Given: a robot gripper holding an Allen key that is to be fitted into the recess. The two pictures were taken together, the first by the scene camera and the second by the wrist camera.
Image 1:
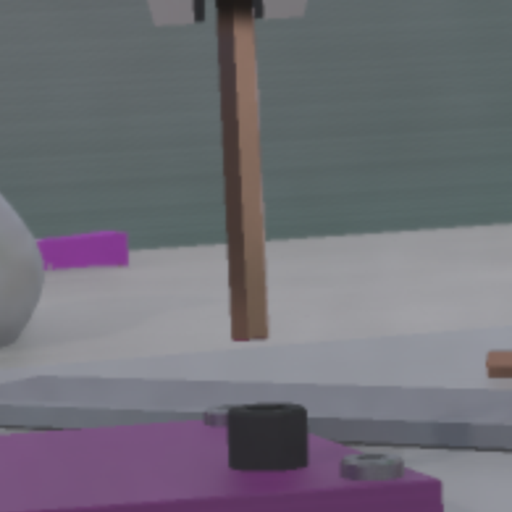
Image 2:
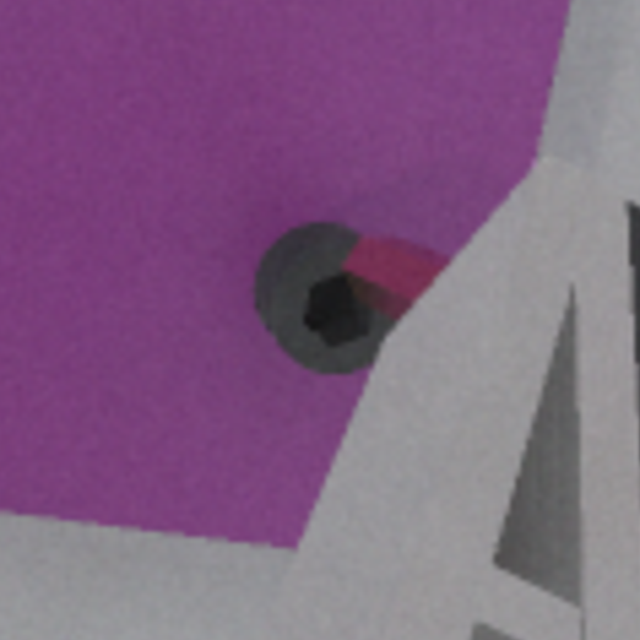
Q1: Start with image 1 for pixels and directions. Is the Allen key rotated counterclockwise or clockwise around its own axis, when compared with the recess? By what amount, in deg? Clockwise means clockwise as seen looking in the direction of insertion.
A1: Clockwise, 24 degrees
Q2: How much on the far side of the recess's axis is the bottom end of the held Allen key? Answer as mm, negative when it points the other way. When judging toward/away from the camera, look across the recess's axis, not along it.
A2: 3.9
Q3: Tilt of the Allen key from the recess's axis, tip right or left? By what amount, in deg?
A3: Right, 1 degree
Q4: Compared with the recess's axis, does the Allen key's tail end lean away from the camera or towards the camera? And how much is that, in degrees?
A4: Away, 6 degrees
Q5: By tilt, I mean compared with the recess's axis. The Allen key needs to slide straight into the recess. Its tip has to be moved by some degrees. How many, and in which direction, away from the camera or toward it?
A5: 6 degrees, away from the camera.
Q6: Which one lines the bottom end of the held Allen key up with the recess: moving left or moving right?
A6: Right
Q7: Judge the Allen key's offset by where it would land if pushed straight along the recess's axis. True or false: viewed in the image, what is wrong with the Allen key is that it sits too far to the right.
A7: False
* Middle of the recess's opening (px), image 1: (266, 407)
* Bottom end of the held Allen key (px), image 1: (250, 340)
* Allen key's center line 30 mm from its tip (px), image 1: (238, 70)
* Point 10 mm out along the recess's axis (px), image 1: (264, 317)
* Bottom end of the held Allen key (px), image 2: (377, 268)
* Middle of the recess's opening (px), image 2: (340, 309)
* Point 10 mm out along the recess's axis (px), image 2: (377, 347)
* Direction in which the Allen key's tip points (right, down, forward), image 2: [-0.33, -0.04, 0.94]
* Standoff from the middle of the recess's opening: 7.1 mm
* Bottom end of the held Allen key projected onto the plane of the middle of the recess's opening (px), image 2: (351, 244)
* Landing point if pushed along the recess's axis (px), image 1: (252, 403)
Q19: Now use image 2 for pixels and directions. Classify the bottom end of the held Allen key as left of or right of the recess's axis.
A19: Right
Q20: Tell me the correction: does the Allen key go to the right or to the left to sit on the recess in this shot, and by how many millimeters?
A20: To the left, 0.7 millimeters
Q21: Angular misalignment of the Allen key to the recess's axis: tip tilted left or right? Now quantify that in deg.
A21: Left, 2 degrees
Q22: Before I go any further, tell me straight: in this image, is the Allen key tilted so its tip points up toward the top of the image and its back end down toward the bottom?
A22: No
